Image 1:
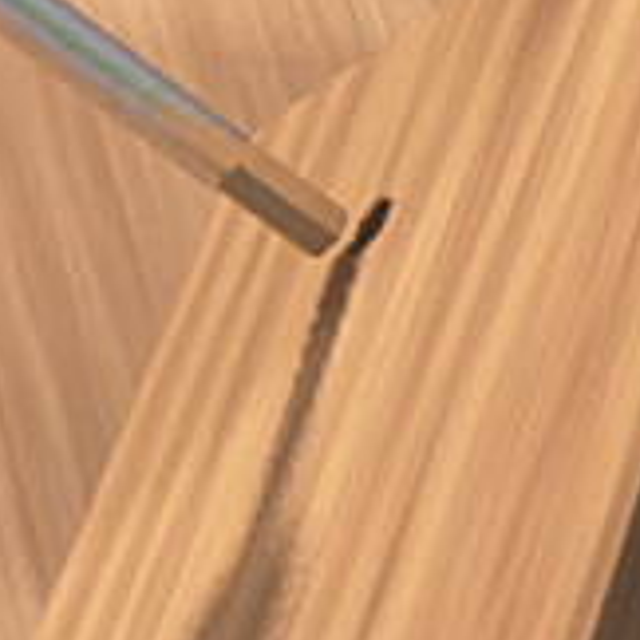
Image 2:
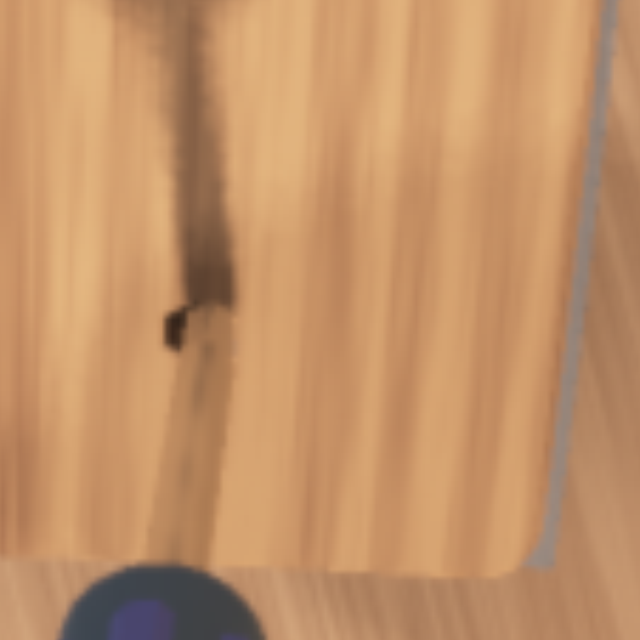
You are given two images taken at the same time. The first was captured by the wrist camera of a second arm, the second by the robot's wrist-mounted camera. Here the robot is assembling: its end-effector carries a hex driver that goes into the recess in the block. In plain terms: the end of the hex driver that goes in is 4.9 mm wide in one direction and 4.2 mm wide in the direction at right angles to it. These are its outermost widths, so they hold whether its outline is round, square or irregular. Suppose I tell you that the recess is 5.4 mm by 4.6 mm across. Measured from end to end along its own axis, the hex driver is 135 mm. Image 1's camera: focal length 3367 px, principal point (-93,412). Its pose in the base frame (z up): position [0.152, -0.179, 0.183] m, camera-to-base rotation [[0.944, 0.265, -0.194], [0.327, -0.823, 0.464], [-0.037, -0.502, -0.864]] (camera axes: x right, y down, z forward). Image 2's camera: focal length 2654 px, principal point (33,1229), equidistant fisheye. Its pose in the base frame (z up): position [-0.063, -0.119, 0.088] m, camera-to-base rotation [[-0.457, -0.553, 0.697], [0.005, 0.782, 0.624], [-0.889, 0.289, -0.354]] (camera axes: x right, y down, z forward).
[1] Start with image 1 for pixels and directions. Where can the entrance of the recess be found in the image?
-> (369,225)

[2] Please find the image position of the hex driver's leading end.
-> (328,235)

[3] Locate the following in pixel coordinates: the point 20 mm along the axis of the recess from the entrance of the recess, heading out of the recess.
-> (152,80)

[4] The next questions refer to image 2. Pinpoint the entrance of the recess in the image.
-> (189,331)

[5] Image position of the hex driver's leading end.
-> (212,325)

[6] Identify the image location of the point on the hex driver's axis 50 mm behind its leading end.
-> (174,581)

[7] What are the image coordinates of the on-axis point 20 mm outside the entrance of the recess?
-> (189,418)

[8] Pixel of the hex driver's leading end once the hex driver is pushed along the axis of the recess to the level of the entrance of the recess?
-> (212,317)

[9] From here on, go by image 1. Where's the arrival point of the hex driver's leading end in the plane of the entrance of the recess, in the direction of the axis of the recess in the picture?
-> (349,249)

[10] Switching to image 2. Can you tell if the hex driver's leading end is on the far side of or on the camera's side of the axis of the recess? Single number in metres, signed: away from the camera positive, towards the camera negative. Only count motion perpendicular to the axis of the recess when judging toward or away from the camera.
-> -0.001

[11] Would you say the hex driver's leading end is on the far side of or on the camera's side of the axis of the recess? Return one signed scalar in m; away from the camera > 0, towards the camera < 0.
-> -0.001

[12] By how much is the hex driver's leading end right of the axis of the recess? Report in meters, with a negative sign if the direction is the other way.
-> 0.002

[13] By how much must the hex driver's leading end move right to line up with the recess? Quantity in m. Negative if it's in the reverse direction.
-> -0.002

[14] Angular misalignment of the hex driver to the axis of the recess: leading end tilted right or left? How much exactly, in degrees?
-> Right, 3°
